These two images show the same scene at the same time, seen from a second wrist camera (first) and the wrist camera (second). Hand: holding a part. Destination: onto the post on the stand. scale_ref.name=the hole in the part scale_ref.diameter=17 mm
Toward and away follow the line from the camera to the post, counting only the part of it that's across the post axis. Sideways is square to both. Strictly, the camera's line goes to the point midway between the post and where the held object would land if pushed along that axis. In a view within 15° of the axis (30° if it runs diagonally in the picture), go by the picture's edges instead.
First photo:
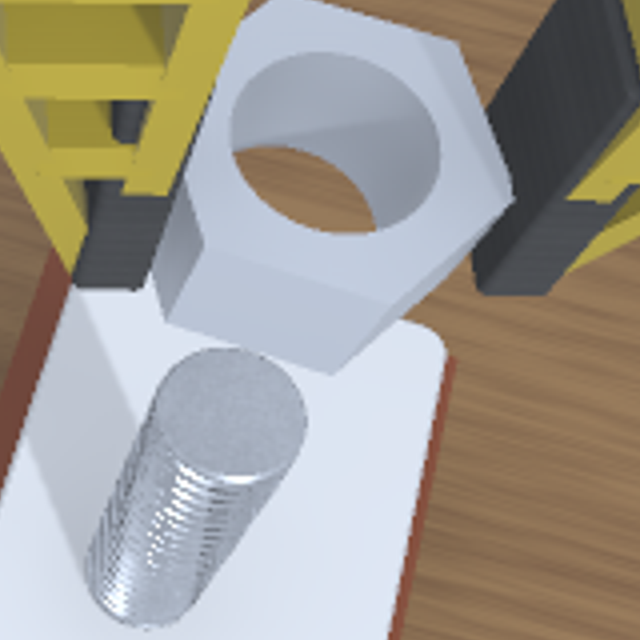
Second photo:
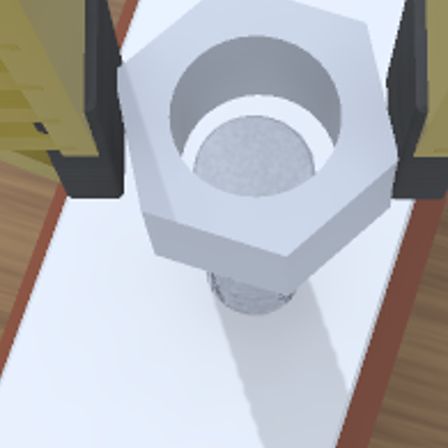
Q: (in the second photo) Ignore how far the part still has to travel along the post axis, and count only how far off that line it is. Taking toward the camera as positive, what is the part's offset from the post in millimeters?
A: 6.9 mm
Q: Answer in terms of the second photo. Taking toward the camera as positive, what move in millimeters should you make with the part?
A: -6.9 mm
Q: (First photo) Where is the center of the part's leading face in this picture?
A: (281, 227)
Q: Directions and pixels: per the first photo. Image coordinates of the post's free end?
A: (232, 411)
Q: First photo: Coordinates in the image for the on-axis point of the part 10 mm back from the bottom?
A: (319, 165)
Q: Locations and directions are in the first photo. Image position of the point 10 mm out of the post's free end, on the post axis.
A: (258, 364)
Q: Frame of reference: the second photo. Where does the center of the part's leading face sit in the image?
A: (259, 168)
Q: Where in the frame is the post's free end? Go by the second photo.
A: (254, 172)
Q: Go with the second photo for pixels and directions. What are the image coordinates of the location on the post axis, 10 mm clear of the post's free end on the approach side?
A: (253, 146)
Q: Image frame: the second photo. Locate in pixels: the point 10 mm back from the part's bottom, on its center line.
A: (256, 130)
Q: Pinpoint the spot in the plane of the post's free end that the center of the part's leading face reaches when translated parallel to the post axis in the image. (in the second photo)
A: (258, 226)
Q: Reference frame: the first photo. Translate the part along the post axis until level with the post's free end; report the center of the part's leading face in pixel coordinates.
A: (220, 351)
